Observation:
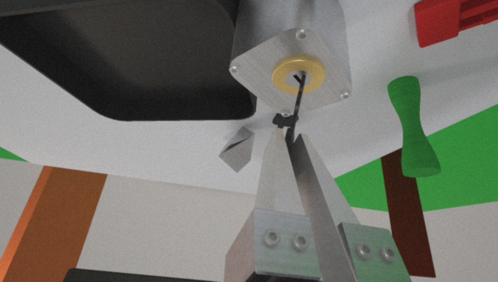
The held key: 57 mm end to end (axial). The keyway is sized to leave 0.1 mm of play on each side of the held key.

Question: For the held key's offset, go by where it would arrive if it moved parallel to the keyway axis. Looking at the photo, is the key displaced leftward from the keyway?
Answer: No

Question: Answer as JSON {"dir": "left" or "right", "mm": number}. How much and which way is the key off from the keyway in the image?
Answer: {"dir": "right", "mm": 3.1}

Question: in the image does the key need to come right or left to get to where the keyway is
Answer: left

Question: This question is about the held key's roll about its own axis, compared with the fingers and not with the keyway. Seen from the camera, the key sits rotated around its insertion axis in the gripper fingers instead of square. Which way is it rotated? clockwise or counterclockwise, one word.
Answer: counterclockwise

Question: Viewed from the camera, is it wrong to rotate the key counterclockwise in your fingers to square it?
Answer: Yes

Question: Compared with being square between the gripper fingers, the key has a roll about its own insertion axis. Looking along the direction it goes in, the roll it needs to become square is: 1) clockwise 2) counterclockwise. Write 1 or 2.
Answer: 1

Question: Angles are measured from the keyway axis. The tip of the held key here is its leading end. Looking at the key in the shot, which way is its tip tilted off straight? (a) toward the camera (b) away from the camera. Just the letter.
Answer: a

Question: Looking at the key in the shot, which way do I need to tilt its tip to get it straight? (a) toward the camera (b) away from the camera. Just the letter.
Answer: b

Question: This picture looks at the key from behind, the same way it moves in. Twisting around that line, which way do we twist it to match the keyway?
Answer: Counterclockwise.

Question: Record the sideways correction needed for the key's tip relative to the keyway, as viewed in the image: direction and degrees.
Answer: Left, 12°

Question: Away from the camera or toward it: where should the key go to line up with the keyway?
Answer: Away from it

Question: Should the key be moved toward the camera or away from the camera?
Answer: away from the camera

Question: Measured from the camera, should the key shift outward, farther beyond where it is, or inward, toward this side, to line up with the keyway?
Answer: Outward
